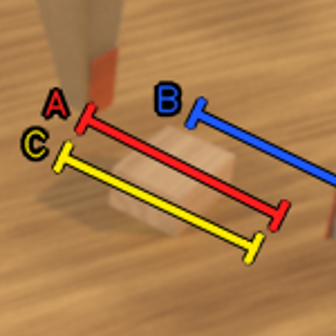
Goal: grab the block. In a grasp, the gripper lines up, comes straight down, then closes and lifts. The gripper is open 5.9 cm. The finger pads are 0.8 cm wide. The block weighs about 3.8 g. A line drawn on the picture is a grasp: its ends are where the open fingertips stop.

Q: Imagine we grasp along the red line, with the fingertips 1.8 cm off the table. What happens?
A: The fingers miss it, and close on air.
